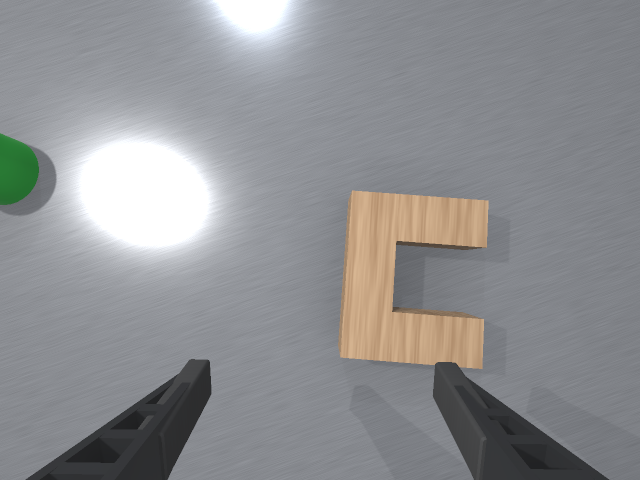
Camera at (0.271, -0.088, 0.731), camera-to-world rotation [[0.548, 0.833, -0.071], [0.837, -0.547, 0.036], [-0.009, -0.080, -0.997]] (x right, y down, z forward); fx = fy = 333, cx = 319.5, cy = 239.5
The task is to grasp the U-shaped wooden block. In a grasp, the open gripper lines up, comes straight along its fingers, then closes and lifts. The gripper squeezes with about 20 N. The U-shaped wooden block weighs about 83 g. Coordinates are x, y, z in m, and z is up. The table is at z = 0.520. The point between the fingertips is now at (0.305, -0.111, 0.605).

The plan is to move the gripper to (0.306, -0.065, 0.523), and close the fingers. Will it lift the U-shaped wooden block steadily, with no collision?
No

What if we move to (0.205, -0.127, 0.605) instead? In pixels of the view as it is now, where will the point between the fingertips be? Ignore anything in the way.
(147, 178)

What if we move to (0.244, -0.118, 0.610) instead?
(214, 252)
